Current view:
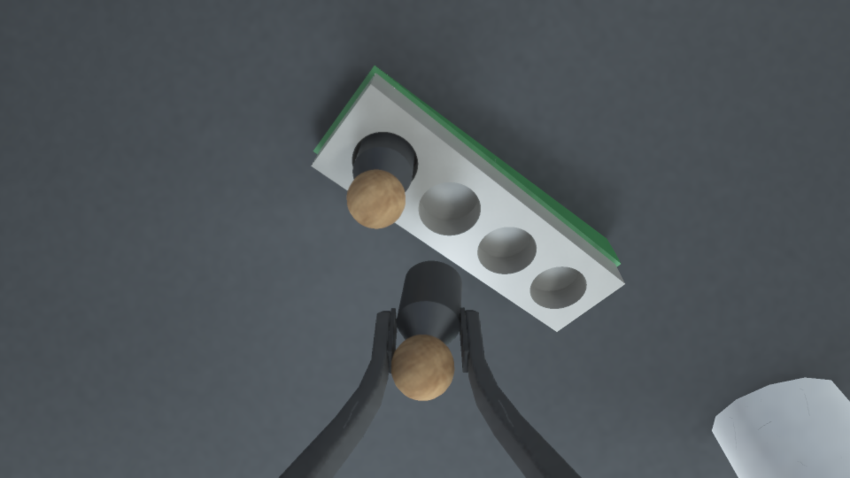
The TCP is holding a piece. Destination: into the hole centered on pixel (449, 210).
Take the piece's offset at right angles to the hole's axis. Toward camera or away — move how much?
13 mm toward the camera.

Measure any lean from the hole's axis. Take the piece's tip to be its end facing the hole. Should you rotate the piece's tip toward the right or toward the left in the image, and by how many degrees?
Toward the left, 4°

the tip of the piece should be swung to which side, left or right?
left

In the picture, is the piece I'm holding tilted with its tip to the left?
No

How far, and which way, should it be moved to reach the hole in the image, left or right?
5 mm right
